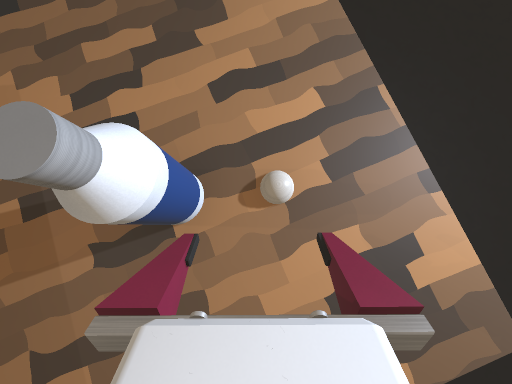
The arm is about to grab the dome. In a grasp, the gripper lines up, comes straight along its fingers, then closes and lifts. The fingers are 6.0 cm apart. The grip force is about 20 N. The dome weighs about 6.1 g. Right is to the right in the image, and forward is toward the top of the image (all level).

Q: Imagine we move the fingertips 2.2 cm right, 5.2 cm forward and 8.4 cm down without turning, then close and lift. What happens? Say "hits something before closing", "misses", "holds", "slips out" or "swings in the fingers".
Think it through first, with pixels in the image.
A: Open fingertips: (249, 176) and (312, 175)
Their height above the table: 1.5 cm
Way in: clear.
The fingers overlap it by 0.3 cm from their tips.
They meet a corner or a slope.
That's too steep for friction to hold.
Answer: slips out

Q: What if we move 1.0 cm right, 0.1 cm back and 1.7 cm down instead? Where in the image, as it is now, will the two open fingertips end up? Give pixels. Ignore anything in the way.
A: (224, 237) and (326, 236)

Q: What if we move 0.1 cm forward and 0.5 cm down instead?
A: (202, 234) and (313, 233)

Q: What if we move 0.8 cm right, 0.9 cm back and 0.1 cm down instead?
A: (213, 254) and (332, 254)

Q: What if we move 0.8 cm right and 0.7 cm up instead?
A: (211, 237) and (337, 236)
